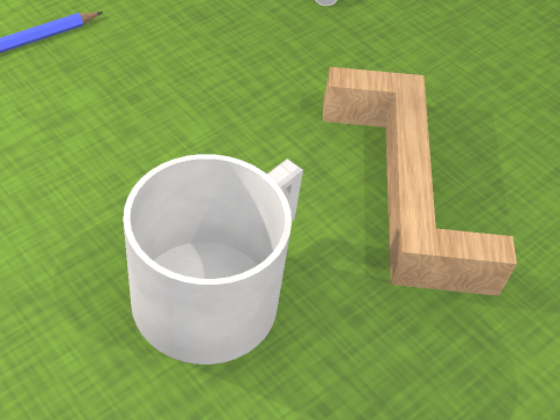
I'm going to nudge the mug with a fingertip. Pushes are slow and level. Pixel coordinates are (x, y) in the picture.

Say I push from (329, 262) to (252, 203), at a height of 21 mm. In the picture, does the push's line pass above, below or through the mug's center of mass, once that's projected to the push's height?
Above it

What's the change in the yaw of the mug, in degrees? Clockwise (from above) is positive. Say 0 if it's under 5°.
-31
